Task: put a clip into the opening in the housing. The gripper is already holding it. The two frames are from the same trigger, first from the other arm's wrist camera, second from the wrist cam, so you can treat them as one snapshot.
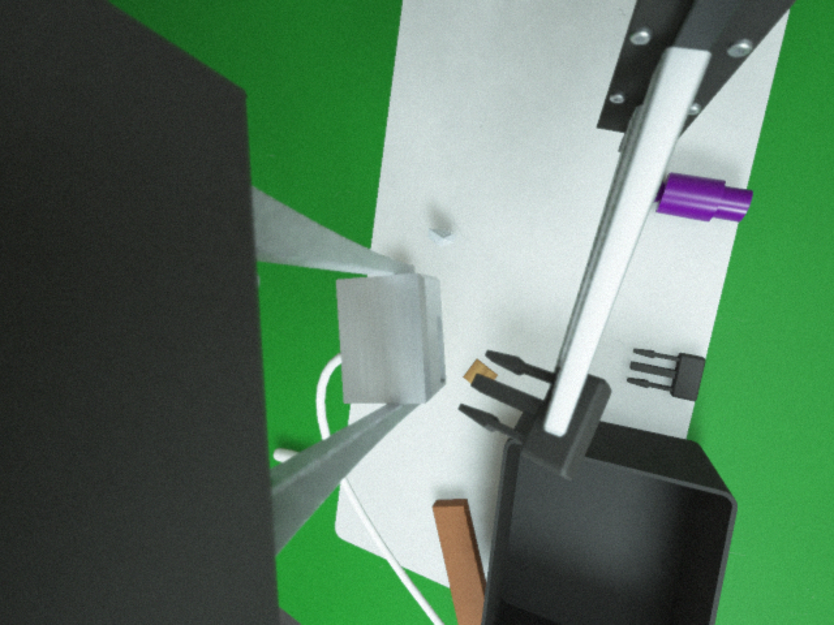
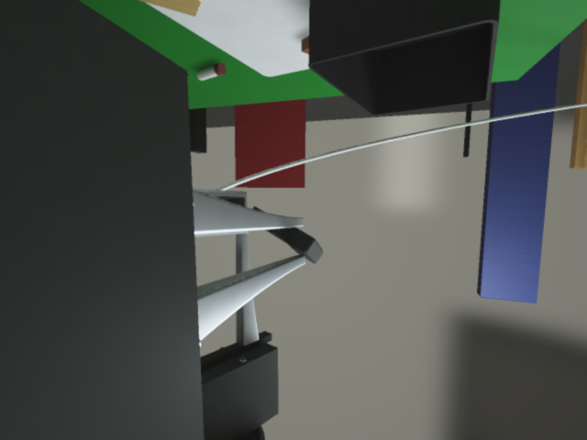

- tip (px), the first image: [477, 382]
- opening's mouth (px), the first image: [440, 348]
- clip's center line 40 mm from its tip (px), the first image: [577, 425]
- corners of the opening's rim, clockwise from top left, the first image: [436, 313], [441, 313], [445, 381], [440, 384]
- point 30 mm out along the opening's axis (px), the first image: [516, 345]
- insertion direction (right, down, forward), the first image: [-0.96, 0.06, 0.28]
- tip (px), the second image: [258, 217]
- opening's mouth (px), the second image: [227, 202]
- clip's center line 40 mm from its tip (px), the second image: [310, 249]
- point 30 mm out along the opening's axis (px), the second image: [258, 198]
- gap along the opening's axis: 15.6 mm
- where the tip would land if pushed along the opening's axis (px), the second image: [243, 218]
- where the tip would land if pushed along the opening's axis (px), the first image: [436, 382]
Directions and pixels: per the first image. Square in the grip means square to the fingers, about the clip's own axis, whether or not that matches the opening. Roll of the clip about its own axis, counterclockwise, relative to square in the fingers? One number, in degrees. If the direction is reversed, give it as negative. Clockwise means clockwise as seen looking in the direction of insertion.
-22
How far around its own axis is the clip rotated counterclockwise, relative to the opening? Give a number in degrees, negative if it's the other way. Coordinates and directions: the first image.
-27
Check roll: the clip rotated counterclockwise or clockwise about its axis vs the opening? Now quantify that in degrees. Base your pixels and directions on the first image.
clockwise, 27 degrees
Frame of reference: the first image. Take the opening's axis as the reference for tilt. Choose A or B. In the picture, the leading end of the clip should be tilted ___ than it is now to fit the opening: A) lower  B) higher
A
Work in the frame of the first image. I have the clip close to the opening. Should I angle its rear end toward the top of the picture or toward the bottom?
Top
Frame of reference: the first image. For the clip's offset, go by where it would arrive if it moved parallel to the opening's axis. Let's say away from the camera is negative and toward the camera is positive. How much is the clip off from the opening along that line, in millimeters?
+8.9 mm
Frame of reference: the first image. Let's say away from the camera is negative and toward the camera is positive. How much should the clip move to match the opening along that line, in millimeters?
-8.9 mm
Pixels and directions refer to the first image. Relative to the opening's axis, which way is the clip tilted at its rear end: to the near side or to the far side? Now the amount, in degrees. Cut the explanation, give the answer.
near side, 30 degrees
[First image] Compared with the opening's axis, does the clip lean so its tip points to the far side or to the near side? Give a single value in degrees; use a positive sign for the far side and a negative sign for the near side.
+30
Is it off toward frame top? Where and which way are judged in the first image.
No
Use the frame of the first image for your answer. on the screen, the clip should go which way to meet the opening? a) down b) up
b
